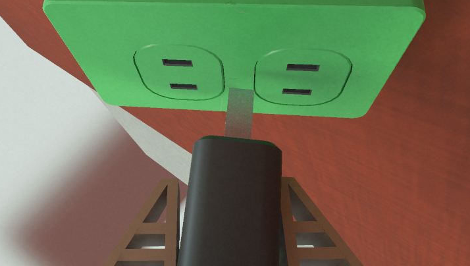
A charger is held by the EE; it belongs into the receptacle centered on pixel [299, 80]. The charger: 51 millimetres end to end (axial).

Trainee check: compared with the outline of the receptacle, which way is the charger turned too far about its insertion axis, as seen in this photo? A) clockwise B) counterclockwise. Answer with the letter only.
A
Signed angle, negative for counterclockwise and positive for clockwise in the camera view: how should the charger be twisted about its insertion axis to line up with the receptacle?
-5°
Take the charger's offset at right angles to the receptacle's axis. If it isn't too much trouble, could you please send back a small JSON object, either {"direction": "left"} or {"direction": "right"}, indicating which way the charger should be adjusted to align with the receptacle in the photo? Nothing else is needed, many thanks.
{"direction": "right"}
